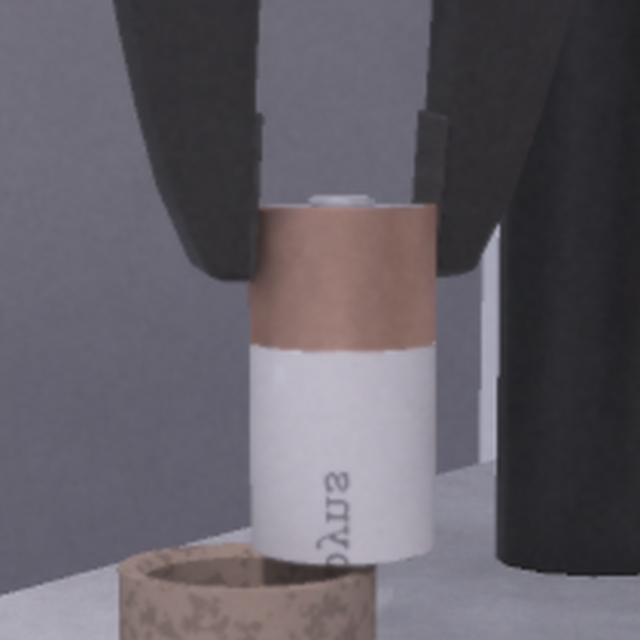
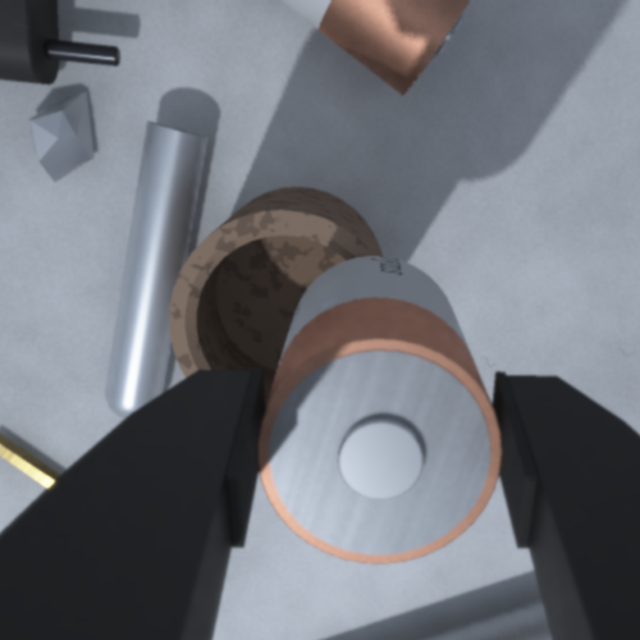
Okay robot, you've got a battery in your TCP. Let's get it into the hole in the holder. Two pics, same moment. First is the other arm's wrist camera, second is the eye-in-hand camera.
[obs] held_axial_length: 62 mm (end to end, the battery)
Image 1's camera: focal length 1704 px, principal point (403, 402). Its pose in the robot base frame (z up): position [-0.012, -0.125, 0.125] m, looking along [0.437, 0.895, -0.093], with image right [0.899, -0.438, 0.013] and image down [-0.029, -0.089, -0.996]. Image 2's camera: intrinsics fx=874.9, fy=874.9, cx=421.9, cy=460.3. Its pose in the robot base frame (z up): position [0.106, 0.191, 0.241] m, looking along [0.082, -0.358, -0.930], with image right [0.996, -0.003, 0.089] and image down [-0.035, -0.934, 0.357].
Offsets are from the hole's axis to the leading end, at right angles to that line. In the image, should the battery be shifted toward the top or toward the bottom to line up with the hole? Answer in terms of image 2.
Toward the top
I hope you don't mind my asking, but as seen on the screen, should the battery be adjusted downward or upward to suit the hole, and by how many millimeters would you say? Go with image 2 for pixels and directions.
Upward, 2.0 mm
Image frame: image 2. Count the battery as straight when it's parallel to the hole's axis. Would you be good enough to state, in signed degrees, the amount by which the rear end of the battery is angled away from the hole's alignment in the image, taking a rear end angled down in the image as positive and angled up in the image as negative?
+2°
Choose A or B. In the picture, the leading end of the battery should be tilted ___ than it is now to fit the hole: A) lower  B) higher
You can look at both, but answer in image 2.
A
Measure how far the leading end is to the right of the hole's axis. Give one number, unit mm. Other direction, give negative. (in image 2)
17.5
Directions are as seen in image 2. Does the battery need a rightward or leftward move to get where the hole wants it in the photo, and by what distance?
Leftward, 17.5 mm
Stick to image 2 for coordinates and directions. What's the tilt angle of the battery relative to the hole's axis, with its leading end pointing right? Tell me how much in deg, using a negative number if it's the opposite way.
1
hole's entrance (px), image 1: (248, 565)
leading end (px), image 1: (343, 545)
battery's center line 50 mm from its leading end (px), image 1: (342, 267)
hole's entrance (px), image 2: (286, 328)
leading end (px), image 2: (375, 339)
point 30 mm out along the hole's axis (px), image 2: (276, 367)
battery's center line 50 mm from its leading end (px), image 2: (379, 428)
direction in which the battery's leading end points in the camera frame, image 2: [-0.06, -0.39, 0.92]
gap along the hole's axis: 2.6 mm
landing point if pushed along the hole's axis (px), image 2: (374, 336)
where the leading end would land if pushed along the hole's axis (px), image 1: (342, 560)
